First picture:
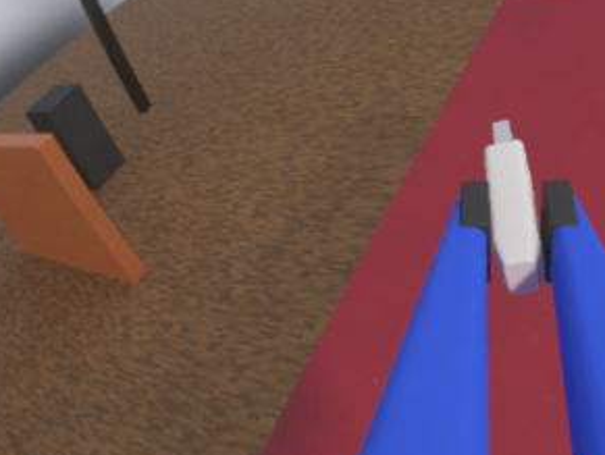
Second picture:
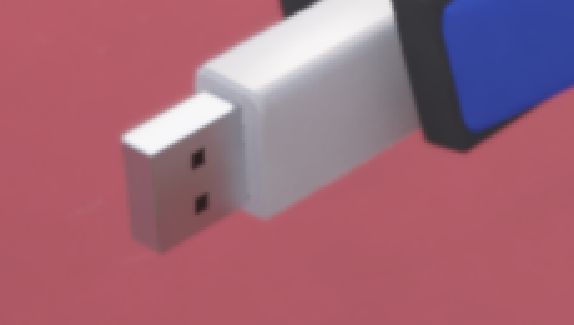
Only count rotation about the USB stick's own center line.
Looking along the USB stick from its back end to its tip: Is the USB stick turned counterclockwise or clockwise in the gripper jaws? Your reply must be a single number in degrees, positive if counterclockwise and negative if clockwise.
12.2

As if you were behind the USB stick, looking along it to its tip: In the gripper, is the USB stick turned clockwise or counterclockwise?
counterclockwise
